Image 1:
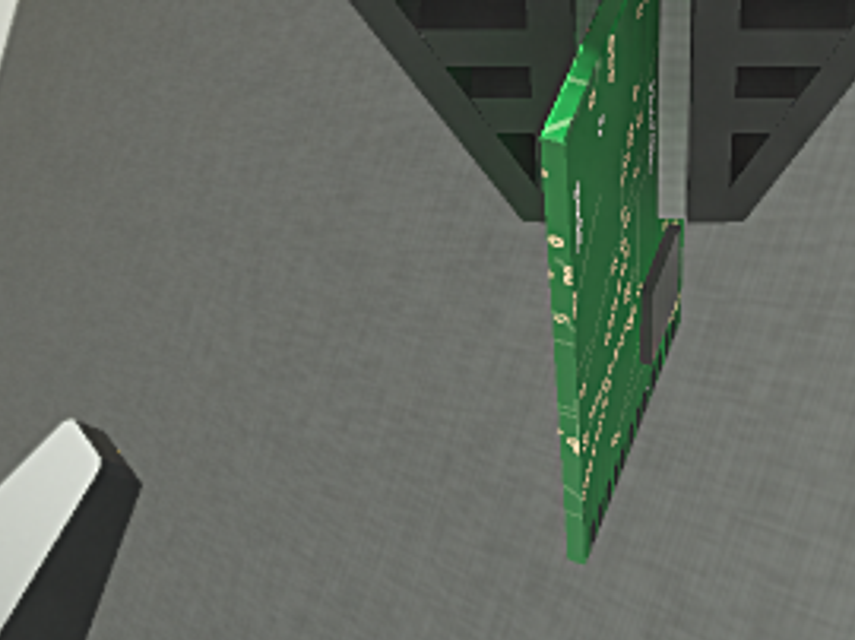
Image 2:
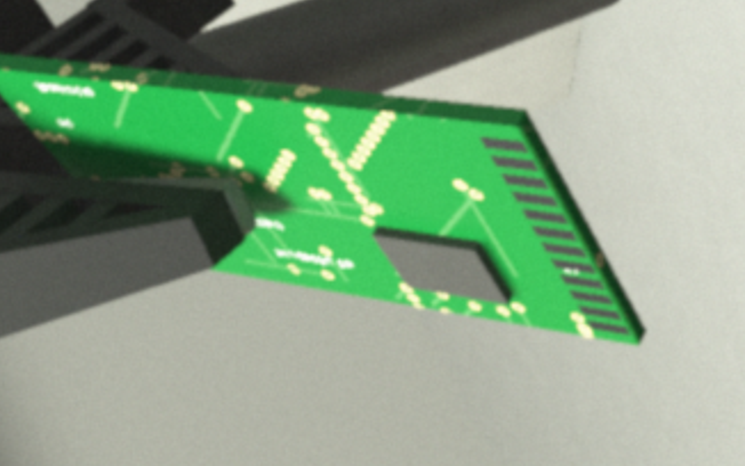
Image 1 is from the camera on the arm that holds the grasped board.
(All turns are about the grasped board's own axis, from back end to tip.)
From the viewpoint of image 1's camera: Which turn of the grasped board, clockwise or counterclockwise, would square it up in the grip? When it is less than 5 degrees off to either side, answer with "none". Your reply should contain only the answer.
Counterclockwise

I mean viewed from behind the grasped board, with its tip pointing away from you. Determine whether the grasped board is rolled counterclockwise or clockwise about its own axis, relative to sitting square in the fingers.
Clockwise

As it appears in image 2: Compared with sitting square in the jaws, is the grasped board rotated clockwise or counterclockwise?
Counterclockwise

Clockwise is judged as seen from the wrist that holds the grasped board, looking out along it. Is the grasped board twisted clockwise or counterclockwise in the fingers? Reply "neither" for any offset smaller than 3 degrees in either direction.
Clockwise
